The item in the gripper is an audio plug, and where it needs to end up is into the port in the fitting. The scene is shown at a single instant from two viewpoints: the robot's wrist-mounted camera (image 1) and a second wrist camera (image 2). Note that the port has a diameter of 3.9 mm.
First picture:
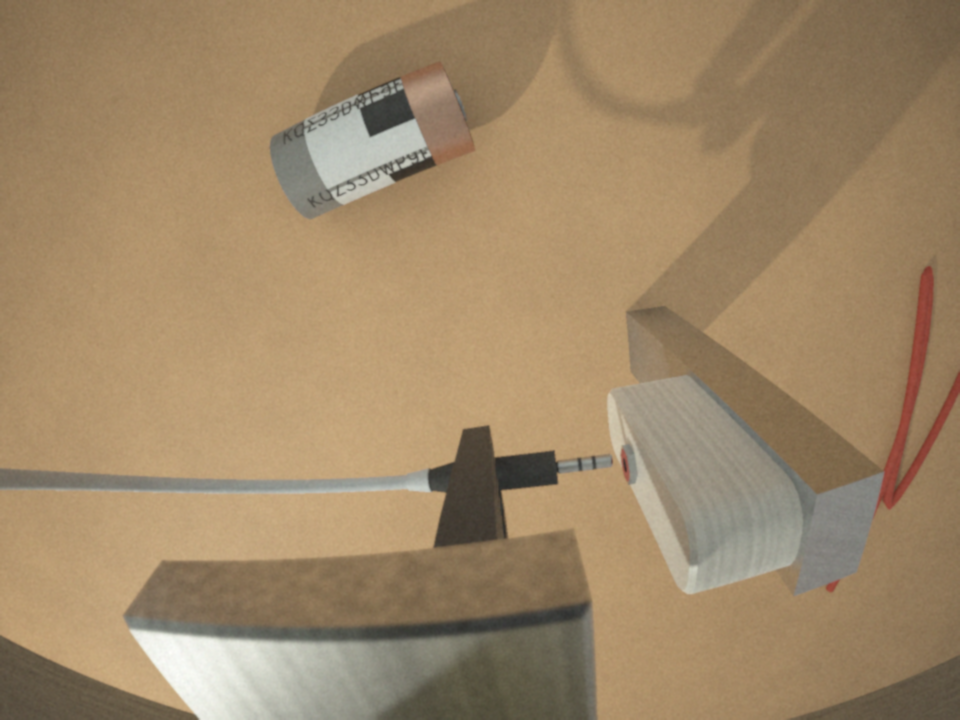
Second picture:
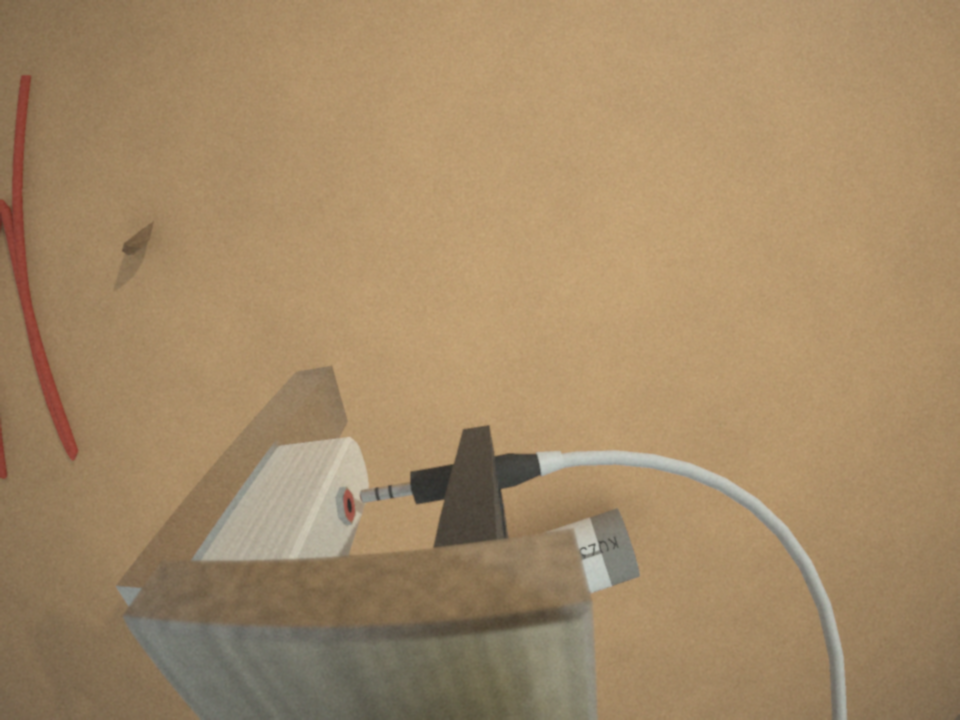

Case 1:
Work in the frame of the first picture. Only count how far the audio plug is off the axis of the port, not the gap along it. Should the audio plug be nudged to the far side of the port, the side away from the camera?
No

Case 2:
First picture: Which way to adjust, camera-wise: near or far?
Near.

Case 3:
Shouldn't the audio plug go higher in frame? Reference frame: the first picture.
No

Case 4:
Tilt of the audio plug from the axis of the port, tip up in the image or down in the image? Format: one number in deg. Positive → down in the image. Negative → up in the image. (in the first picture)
3

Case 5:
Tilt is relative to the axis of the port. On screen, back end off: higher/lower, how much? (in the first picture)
Higher, 3°

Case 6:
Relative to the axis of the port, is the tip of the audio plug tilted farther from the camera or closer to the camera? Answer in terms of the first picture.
closer

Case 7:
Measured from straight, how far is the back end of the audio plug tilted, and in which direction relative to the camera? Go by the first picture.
4°, away from the camera
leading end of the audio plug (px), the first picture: (612,460)
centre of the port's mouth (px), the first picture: (625,465)
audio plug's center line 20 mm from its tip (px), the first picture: (532,470)
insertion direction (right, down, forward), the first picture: [0.99, -0.16, -0.05]
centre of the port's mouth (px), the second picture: (349,505)
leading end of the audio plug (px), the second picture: (360,496)
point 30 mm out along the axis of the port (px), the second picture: (466,491)
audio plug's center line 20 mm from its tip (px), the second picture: (436,484)
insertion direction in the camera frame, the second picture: [-0.99, 0.16, 0.05]
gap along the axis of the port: 2 mm
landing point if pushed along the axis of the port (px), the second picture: (352,497)
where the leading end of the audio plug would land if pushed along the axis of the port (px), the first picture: (621,458)

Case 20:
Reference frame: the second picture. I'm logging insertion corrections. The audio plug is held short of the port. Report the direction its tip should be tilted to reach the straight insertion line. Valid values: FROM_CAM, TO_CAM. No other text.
FROM_CAM

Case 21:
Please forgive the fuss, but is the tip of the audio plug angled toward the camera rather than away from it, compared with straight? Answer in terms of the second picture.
Yes
